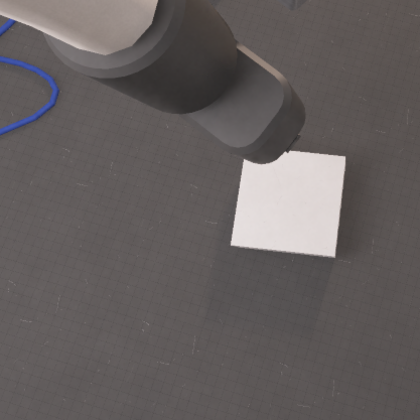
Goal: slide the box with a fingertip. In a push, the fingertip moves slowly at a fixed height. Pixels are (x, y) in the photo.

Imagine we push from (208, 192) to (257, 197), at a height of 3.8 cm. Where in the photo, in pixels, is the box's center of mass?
(291, 203)

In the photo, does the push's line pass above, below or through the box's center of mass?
Through it

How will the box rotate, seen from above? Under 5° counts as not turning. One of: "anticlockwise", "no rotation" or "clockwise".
no rotation
